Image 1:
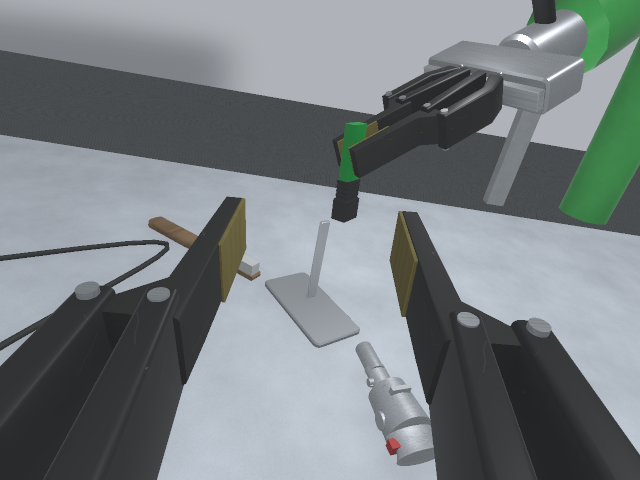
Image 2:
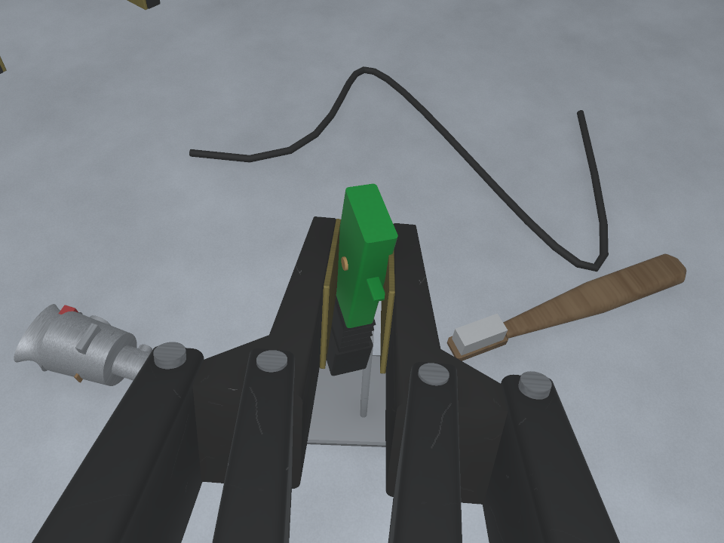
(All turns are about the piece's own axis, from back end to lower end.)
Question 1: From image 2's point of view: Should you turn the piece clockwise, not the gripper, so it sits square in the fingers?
yes
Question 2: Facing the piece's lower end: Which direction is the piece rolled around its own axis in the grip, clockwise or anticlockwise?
clockwise
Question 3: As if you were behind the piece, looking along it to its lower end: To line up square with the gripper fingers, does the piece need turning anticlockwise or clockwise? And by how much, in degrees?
21.0 deg clockwise
